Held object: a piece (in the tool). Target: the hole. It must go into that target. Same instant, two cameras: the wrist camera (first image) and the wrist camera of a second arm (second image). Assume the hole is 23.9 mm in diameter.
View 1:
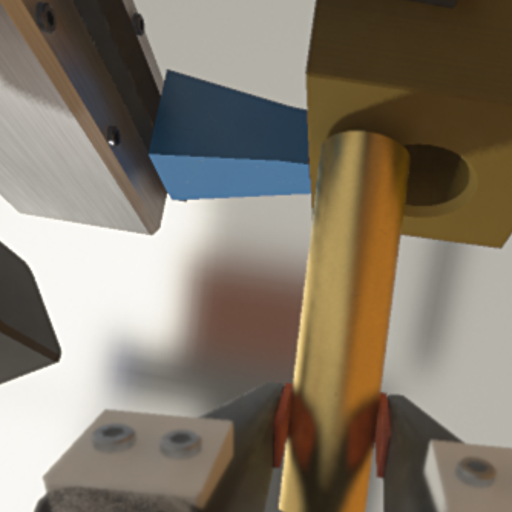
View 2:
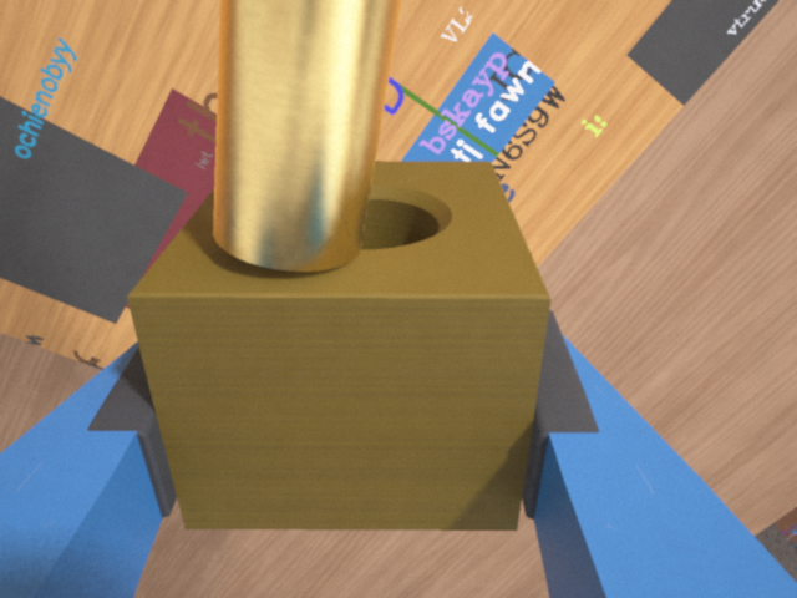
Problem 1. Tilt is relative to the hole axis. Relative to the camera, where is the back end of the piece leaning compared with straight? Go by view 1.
Away from the camera
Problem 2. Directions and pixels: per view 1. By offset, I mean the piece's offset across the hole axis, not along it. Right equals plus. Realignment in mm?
13.2 mm
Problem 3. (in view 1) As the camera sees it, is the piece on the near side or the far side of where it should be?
the near side
